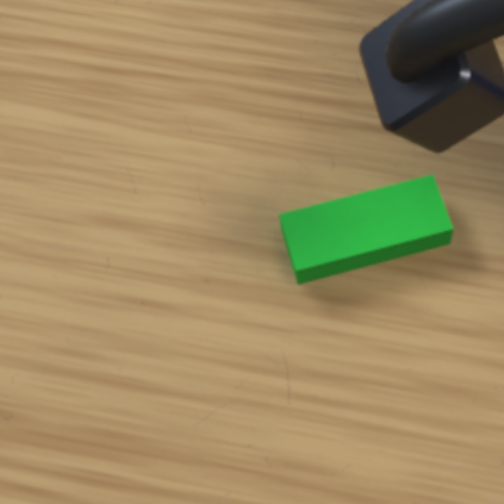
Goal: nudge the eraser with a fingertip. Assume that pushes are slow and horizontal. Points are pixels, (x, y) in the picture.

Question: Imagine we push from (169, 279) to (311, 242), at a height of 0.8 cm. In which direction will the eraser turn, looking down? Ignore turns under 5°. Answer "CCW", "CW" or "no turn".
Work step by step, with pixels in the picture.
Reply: In the picture, it goes mostly right.
The center of mass is at (365, 229).
The push's line passes through the center of mass.
Pushing right, through the center of mass, slides it with almost no turn.
Answer: no turn
